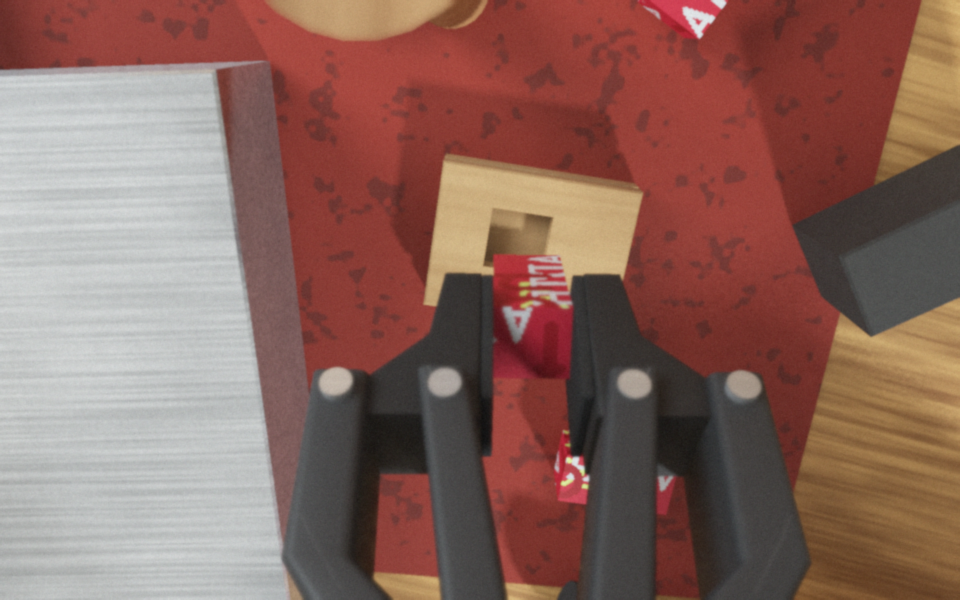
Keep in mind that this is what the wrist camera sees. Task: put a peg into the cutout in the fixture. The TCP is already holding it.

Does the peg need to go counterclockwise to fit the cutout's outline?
No
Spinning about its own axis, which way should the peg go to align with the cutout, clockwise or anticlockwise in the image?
It should go clockwise.
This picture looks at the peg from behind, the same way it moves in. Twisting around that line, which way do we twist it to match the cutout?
Clockwise.
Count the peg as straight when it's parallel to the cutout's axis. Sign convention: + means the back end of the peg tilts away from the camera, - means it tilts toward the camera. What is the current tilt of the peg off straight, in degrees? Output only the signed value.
+2
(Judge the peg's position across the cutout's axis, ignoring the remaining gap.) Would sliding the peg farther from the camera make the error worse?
Yes
